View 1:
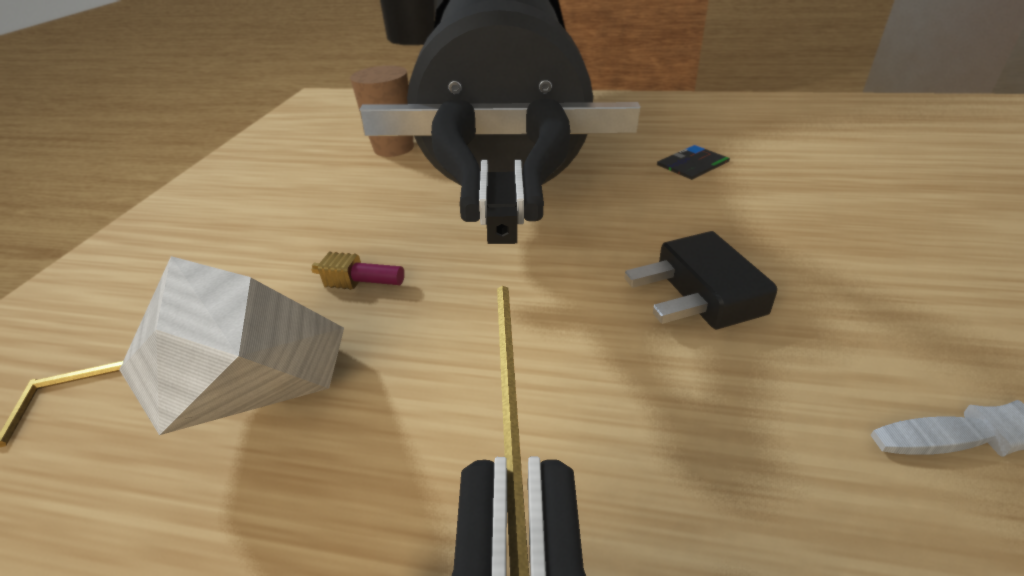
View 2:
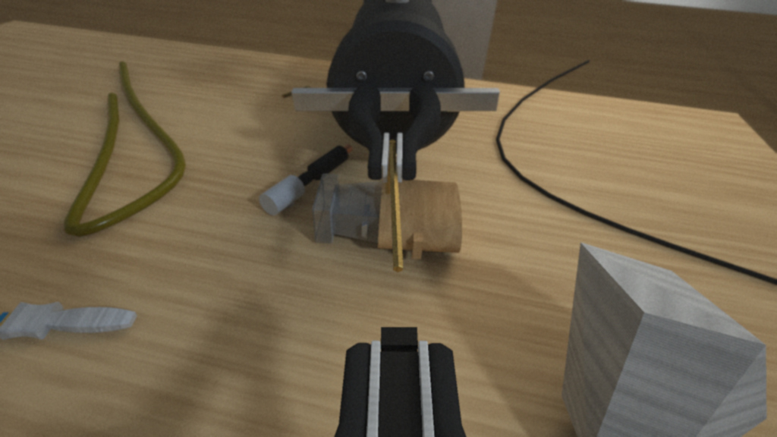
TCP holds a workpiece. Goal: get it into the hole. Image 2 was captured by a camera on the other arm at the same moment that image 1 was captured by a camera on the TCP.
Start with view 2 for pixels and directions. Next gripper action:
Twist the workpiece 5 deg clockwise, as seen from its back end. Move the workpiece 1.7 mm to the near side. Then push it straight in.
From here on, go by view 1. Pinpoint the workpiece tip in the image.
[503, 290]
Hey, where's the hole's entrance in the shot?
[502, 230]
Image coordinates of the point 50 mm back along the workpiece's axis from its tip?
[513, 469]
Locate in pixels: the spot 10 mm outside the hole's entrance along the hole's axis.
[502, 250]
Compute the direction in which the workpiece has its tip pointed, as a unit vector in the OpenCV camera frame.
[-0.05, -0.63, 0.77]
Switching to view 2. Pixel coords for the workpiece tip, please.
[398, 269]
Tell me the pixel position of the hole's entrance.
[399, 338]
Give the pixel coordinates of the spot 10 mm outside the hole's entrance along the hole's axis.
[398, 305]
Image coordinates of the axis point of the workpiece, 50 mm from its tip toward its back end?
[393, 174]
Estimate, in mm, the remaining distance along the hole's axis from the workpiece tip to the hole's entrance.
24.6 mm
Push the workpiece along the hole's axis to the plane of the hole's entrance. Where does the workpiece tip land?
[398, 342]
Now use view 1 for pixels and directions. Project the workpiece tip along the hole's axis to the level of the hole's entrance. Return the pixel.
[502, 235]
